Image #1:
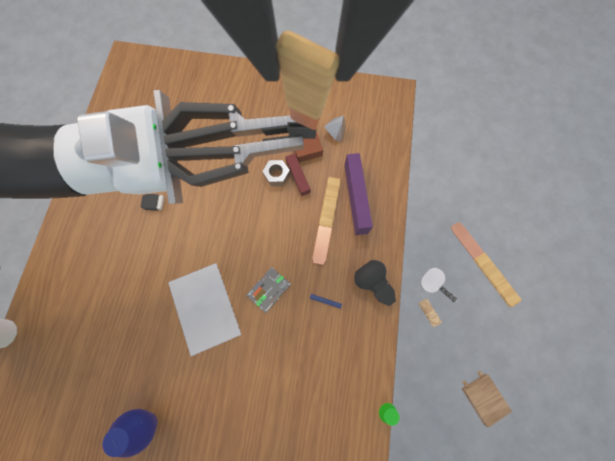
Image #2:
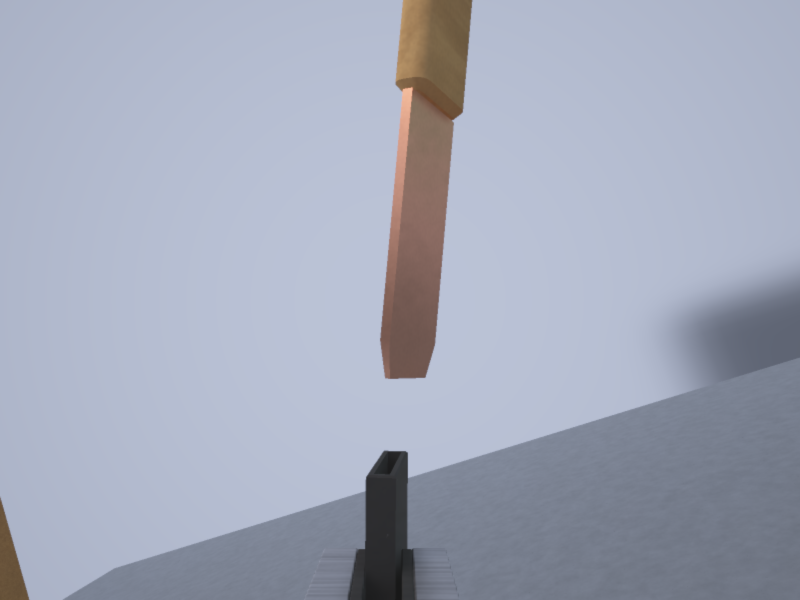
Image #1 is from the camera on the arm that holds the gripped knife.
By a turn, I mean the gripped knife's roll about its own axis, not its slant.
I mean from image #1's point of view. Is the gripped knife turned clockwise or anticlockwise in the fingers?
clockwise
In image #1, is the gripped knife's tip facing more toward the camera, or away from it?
away
